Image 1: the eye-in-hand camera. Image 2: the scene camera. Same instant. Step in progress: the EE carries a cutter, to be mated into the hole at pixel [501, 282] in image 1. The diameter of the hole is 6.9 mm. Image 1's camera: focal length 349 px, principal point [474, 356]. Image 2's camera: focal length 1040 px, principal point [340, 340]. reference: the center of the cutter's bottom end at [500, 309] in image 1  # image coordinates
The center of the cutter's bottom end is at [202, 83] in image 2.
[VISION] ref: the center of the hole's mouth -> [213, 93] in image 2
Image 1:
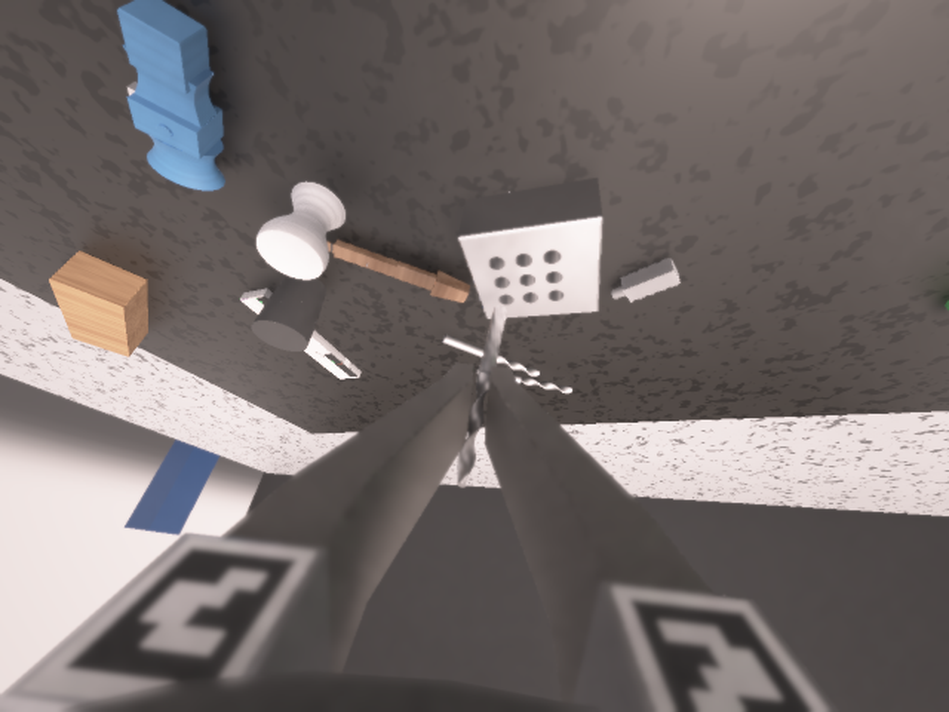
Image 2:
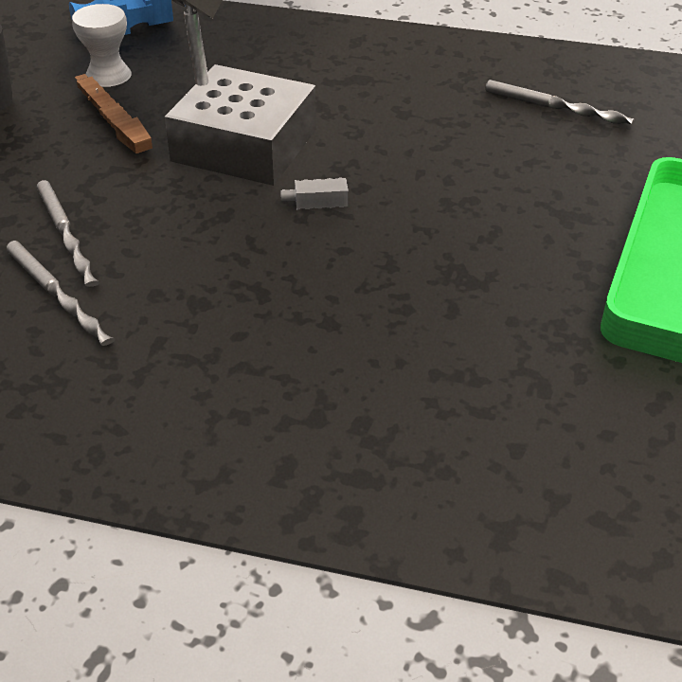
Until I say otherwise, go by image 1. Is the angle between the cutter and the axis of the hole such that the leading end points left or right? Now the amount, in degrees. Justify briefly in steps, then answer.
Leading end at [500, 309]
50 mm back along its center line: [476, 415]
If it were straight, that would be at [489, 417]
The difference has a component of 13.0 px left
At about 2.82 px/mm, that's 13.0 / 2.82 = 4.6 mm
Its back end leans asin(4.6 / 50) = 5° that way, so its leading end points right
So: right, 5°

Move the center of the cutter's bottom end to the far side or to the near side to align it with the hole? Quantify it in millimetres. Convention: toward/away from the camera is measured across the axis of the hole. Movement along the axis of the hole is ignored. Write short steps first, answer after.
Image 1: leading end at [500, 309], hole at [501, 282]
Image 2: leading end at [202, 83], hole at [213, 93]
Let g be the gap along the axis, d the offset away from image 1's camera, and s the offset to the right in image 1
s ≈ 0.6 mm
In image 1 it looks 11.2 mm out along the axis: 0.72 g + 0.7 d = 11.2
In image 2 it looks 4.7 mm out along the axis: 0.87 g - 0.36 d - 0.35 s = 4.7
Solving: g = 8.6 mm, d = 7.2 mm
So: near side, 7.2 mm

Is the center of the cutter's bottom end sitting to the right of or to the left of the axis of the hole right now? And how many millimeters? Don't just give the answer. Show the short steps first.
Leading end at [500, 309], hole at [501, 282]
Gap along the axis ≈ 8.7 mm
Pushed straight in, it lands at [502, 294]
Its miss has a component of 1.4 px right
Scale that way ≈ 2.3 px/mm
Offset = 1.4 / 2.3 = 0.6 mm
So: right, 0.6 mm

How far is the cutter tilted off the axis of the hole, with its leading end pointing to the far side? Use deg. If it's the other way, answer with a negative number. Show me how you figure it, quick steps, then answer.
If it were straight, the cutter would be seen about 50° from end-on
It's seen about 50° from end-on
Its back end leans 50 - 50 = 0°
So: 0
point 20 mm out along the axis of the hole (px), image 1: [497, 319]
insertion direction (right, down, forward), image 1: [0.12, -0.84, 0.53]
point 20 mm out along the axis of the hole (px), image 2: [210, 53]
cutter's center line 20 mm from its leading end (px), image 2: [195, 41]
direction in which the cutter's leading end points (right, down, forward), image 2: [0.07, 0.76, 0.65]
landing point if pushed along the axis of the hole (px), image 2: [204, 100]

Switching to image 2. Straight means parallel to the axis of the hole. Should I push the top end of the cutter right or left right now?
Right

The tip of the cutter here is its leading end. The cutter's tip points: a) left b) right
b
